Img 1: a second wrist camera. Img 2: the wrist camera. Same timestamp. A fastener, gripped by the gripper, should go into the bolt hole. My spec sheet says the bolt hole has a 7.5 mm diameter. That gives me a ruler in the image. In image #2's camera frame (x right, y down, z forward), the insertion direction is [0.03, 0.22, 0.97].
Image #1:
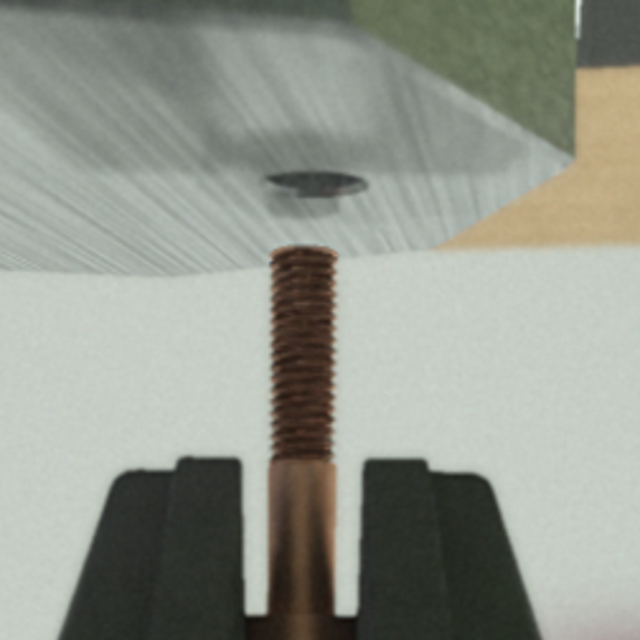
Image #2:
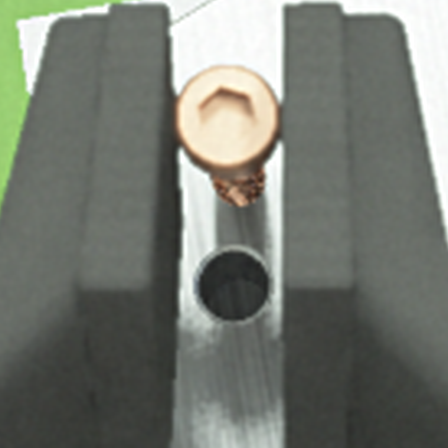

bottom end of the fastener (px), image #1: [304, 252]
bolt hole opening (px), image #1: [313, 185]
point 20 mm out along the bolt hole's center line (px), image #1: [311, 447]
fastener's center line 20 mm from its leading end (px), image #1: [302, 490]
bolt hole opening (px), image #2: [233, 285]
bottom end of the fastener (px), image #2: [239, 178]
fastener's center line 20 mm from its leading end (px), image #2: [233, 146]
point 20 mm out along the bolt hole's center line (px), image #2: [226, 253]
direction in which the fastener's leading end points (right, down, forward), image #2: [0.02, 0.17, 0.99]
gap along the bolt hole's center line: 3 mm
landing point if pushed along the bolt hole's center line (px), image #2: [240, 184]
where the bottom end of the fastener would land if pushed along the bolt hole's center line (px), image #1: [304, 215]
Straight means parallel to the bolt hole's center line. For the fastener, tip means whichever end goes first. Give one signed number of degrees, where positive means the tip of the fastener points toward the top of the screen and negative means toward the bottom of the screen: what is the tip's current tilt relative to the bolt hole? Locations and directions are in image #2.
3
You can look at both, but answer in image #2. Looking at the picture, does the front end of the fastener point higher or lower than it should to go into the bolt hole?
higher
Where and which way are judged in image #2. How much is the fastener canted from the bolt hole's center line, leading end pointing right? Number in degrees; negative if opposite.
0
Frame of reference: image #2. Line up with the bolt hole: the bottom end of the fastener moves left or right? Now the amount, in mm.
1 mm left
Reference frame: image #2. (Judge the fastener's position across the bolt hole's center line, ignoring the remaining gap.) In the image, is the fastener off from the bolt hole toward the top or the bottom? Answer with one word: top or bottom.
top
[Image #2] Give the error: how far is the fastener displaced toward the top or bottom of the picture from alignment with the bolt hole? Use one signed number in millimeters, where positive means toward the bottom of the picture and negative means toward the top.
-11 mm
